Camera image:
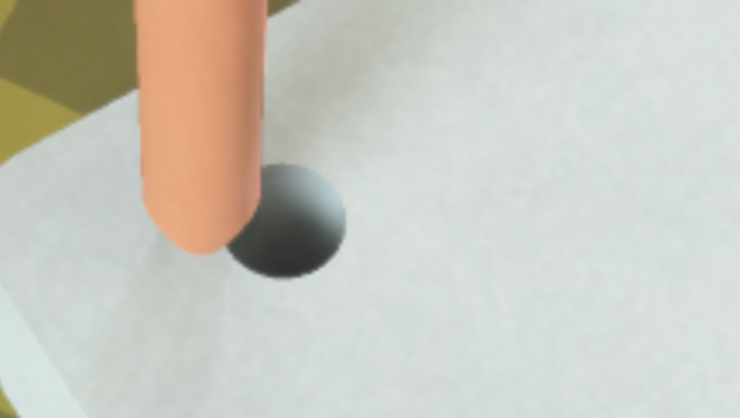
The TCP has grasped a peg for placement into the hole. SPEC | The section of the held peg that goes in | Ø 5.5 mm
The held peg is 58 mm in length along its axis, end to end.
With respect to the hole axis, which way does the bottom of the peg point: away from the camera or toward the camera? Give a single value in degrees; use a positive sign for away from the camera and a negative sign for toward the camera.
0
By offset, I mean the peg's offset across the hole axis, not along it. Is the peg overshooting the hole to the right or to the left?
left
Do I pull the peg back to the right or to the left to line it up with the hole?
right
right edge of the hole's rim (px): [346, 222]
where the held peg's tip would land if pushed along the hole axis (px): [200, 225]
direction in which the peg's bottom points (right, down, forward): [-0.01, 0.27, 0.96]
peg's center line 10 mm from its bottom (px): [201, 116]
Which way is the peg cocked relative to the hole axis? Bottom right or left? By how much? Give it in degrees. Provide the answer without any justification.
0°
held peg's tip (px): [200, 223]
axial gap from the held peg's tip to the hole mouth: 0.2 mm
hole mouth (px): [282, 221]
